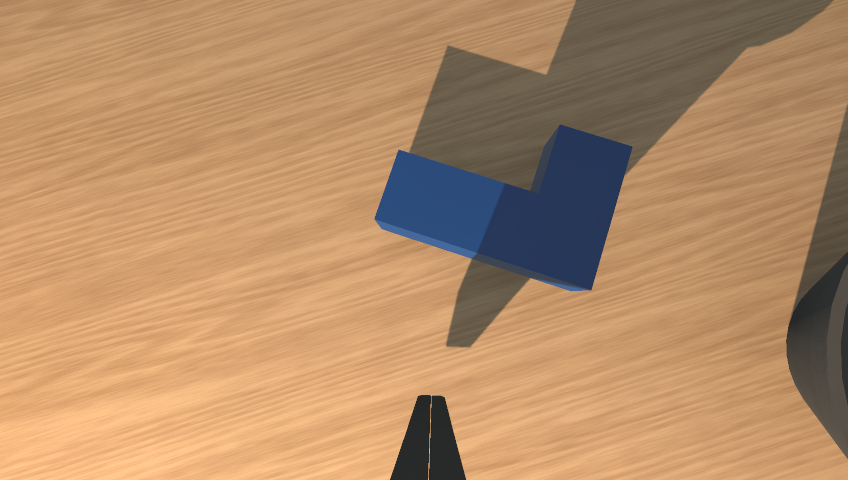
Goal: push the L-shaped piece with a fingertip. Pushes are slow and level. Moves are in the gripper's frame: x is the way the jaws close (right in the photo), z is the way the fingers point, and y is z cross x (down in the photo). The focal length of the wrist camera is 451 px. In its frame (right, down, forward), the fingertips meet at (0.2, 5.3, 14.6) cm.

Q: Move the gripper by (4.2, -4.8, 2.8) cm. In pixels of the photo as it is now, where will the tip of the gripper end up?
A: (561, 239)

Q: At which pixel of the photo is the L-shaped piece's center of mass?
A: (510, 212)

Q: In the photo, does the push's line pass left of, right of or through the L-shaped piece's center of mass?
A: Right of it

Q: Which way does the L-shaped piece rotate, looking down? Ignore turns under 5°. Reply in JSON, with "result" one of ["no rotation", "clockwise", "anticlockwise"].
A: {"result": "anticlockwise"}
